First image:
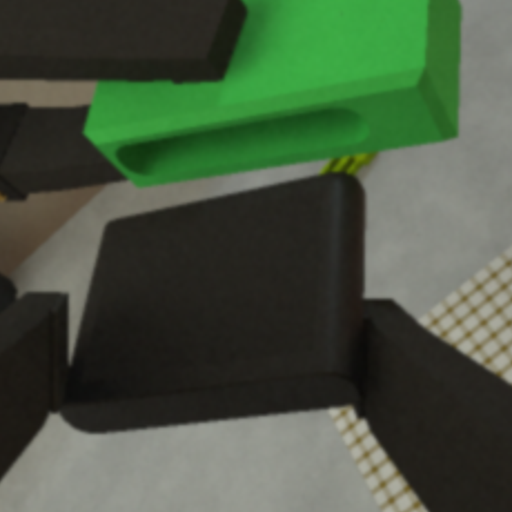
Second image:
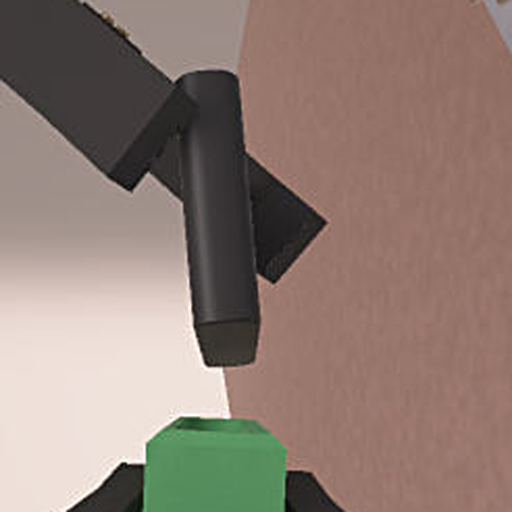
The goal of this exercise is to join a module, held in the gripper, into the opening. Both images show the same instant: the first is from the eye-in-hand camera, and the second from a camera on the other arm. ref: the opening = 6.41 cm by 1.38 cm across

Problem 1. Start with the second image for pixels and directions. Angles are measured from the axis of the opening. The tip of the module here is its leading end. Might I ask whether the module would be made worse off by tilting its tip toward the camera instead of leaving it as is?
Yes
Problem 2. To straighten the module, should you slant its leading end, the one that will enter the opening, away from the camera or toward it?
away
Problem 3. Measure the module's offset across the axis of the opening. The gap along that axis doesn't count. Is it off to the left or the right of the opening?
right
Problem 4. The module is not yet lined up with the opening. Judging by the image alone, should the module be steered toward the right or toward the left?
Toward the left
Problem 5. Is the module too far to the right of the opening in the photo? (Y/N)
Y
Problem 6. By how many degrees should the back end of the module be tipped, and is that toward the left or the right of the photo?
7.5°, toward the right.
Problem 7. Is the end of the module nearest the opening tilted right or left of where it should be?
right
